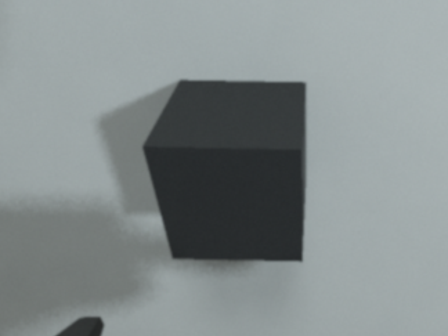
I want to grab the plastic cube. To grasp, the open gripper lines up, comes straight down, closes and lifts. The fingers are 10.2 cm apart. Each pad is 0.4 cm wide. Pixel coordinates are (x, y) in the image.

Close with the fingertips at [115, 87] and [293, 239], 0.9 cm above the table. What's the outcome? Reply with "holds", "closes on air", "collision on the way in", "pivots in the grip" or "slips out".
slips out
